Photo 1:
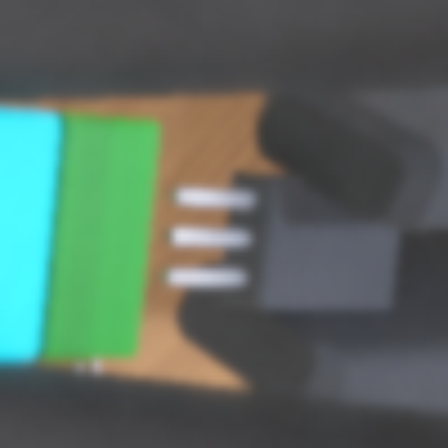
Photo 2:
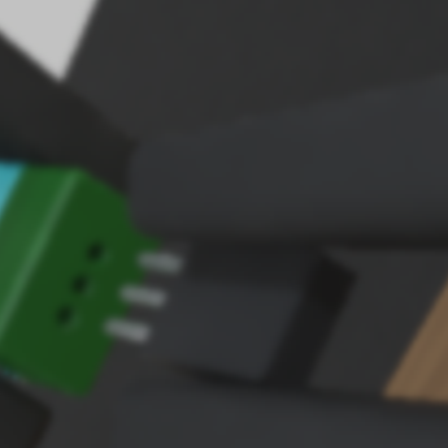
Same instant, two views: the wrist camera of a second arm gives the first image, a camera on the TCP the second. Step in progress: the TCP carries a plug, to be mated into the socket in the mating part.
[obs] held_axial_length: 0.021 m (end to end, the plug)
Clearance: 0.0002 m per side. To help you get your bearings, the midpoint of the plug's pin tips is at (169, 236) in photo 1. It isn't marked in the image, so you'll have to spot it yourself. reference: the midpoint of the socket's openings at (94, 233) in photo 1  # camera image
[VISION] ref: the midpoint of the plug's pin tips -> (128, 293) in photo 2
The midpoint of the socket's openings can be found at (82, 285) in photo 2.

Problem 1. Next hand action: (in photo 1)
It's lined up and straight, so push it straight in.
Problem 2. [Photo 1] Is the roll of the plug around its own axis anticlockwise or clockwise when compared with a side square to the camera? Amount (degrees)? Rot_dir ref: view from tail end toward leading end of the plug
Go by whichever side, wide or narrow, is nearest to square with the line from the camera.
4° anticlockwise
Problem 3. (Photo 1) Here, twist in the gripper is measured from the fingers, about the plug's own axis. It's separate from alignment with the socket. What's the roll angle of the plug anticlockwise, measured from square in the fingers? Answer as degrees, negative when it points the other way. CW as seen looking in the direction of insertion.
-23
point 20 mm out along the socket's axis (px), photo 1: (305, 240)
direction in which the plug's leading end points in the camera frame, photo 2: [-0.41, -0.12, 0.90]
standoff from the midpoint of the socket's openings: 7 mm
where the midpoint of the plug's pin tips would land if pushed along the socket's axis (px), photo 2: (81, 284)
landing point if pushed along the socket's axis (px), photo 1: (95, 233)
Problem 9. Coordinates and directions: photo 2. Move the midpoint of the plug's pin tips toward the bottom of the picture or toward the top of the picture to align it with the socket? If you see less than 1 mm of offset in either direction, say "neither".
neither
